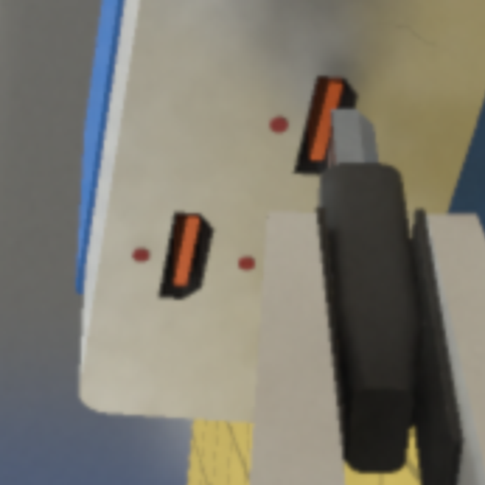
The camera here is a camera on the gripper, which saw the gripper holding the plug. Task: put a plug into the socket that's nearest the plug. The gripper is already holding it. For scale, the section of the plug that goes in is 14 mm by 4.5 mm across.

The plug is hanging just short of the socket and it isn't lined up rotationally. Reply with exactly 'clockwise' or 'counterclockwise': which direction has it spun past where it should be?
counterclockwise

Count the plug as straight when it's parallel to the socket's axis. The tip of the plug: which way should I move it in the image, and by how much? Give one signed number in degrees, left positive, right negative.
2°

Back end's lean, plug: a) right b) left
b

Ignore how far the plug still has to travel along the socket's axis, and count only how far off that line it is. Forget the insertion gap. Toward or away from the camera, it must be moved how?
Toward the camera

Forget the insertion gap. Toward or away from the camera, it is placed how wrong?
Too far away from the camera

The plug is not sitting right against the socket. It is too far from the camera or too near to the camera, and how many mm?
Too far from the camera, by 1 mm.

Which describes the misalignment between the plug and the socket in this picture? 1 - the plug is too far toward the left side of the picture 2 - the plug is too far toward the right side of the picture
2

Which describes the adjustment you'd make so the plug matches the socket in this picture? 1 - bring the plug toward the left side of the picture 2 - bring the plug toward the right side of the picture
1

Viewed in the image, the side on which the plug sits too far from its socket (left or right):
Right
